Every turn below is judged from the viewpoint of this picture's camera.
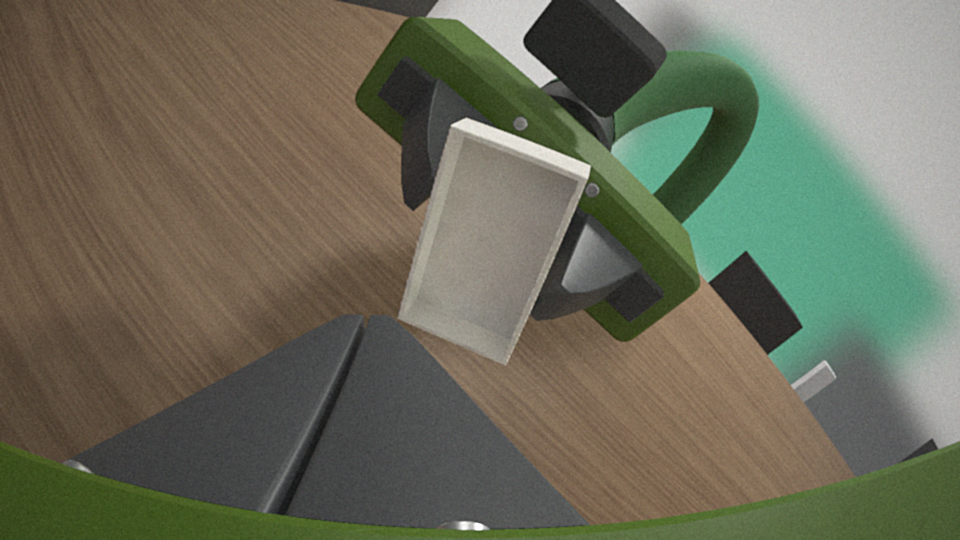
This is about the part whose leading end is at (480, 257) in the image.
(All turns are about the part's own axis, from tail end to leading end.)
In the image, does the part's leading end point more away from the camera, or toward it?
toward
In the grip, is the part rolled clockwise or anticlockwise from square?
anticlockwise
